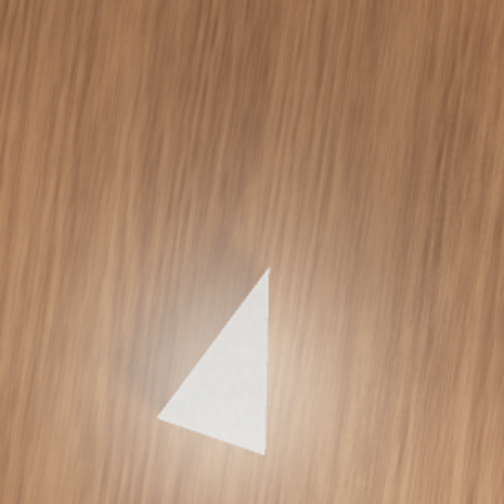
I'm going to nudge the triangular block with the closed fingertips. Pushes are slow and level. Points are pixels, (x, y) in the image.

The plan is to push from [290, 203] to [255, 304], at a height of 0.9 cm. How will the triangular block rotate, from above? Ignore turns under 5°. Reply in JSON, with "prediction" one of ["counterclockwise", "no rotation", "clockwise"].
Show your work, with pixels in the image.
In the image, it goes mostly down.
The center of mass is at [230, 380].
The push's line passes through the center of mass.
Pushing down, through the center of mass, slides it with almost no turn.
Answer: {"prediction": "no rotation"}
